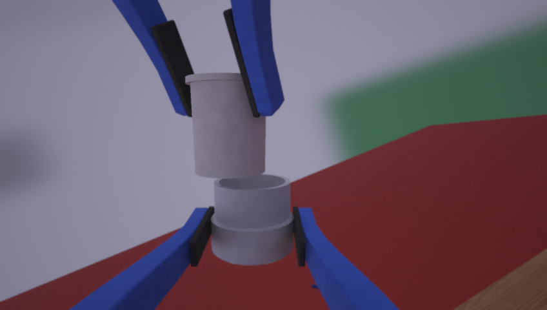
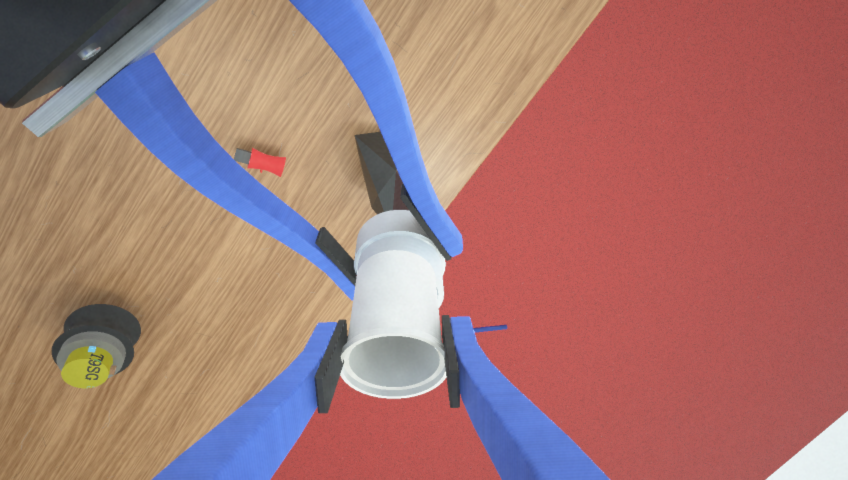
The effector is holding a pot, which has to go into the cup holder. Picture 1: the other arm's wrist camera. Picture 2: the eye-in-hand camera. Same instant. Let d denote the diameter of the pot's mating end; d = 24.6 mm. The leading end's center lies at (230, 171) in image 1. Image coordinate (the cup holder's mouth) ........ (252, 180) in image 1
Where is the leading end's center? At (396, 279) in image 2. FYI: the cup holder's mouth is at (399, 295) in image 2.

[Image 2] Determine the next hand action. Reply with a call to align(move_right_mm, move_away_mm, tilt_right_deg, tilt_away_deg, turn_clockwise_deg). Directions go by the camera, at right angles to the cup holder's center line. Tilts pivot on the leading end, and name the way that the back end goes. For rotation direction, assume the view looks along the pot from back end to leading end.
align(1.2, 14.0, 0, 0, 0)
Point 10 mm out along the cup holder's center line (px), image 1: (252, 156)
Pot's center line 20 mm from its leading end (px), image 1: (229, 115)
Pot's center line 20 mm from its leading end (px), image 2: (395, 330)
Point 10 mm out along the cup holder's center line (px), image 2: (399, 318)
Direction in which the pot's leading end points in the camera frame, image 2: [-0.03, -0.64, 0.76]
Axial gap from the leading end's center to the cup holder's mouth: 6.2 mm
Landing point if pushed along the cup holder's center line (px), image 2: (396, 265)
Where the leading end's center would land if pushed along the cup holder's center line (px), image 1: (231, 188)
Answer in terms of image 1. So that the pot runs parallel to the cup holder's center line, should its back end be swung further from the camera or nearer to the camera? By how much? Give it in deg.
0.0°
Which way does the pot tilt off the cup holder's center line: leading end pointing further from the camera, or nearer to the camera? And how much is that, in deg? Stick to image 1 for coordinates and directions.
0.0°
